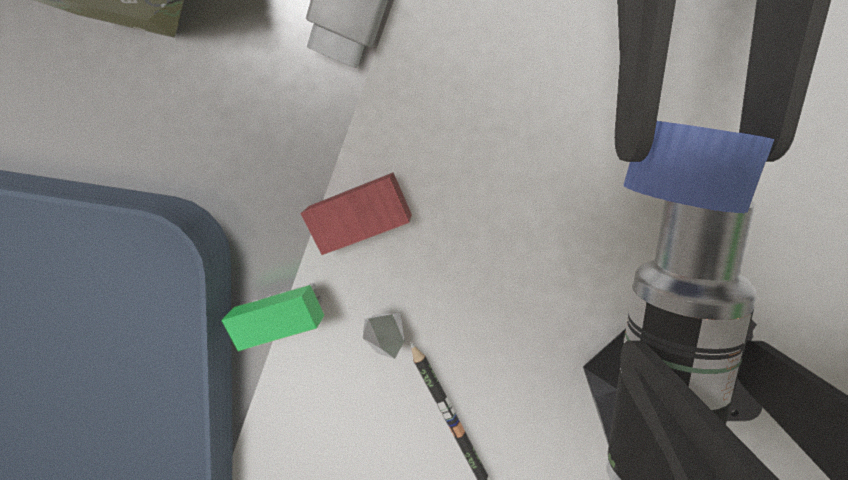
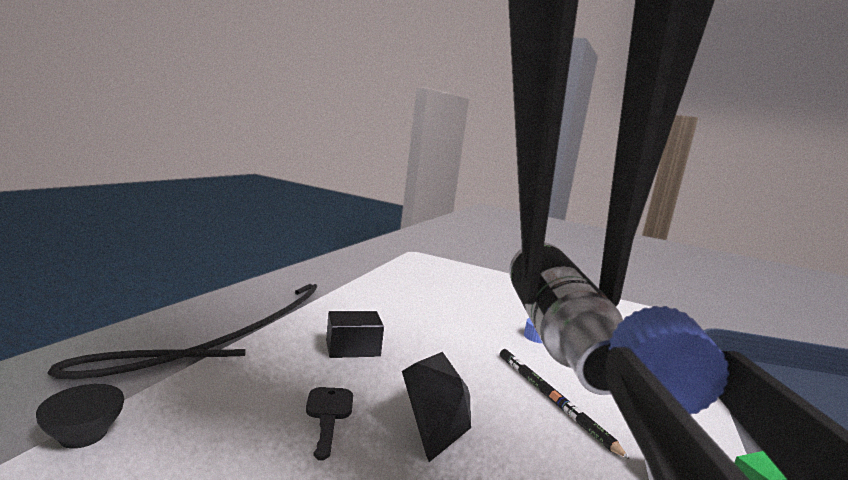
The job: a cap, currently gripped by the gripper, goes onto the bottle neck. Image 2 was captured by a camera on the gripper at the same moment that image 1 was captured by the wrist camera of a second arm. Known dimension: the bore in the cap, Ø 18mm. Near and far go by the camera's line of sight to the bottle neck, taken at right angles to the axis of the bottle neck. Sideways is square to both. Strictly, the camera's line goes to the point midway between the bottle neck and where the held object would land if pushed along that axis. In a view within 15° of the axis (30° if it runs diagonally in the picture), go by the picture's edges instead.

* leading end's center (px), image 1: x=682, y=197
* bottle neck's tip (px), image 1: x=709, y=198
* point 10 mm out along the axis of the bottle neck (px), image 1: x=718, y=150
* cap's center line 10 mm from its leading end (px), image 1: x=698, y=146
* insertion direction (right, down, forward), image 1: [0.00, 0.95, 0.32]
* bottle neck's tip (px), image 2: x=609, y=367
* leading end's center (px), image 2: x=655, y=346
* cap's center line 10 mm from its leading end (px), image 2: x=669, y=368
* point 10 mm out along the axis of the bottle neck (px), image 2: x=625, y=390
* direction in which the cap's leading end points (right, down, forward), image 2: [0.14, -0.29, 0.95]
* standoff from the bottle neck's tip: 1.9 mm
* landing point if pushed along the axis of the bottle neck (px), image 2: x=652, y=342
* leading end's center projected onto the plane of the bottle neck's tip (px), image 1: x=680, y=206
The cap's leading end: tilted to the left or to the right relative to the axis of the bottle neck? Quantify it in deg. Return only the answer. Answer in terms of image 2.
right, 8°
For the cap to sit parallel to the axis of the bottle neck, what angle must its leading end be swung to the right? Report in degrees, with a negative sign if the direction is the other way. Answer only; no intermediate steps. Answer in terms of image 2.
-8
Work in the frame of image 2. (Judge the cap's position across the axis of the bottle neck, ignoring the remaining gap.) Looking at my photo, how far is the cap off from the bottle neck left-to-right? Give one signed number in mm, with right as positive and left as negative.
+12.3 mm
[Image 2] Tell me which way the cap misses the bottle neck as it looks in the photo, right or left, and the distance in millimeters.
Right, 12.3 millimeters
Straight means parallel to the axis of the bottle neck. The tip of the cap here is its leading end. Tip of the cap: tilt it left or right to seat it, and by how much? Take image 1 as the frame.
Right by 7°
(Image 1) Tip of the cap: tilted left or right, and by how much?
Left by 7°
